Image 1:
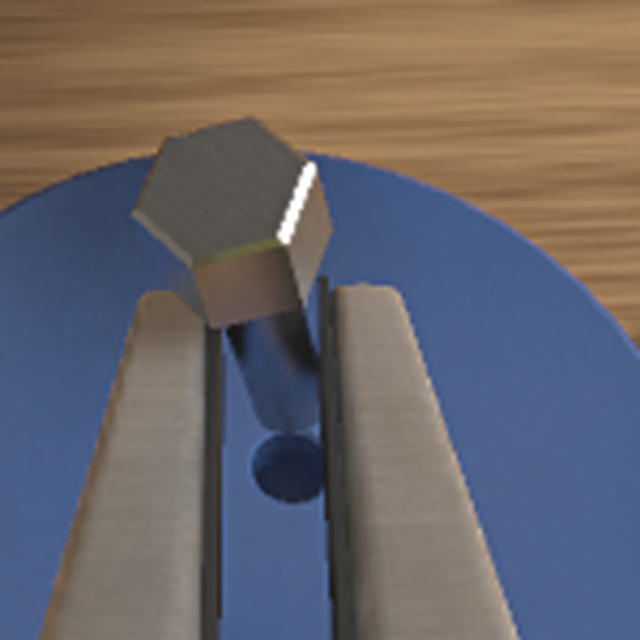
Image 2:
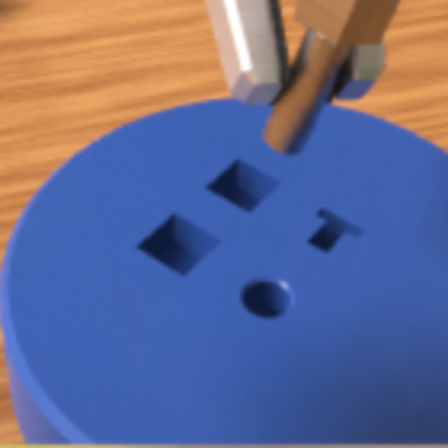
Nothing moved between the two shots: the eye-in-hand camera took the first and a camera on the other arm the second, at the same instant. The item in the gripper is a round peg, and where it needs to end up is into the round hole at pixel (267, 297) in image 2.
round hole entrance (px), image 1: [290, 465]
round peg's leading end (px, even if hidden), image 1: [291, 403]
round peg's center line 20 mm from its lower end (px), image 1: [249, 270]
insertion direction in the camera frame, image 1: [-0.08, 0.50, 0.86]
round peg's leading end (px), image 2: [283, 141]
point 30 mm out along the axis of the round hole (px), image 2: [280, 148]
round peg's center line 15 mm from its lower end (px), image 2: [318, 59]
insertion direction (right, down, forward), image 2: [0.00, 0.76, 0.65]
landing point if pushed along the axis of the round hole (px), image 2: [272, 262]
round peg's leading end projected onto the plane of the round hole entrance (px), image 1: [264, 530]

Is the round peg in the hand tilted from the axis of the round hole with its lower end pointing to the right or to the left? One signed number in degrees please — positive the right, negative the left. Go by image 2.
-14

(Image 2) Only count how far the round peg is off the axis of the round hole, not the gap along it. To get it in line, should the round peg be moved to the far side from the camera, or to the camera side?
To the camera side, 7 mm.

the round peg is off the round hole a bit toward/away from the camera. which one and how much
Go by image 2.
away, 7 mm
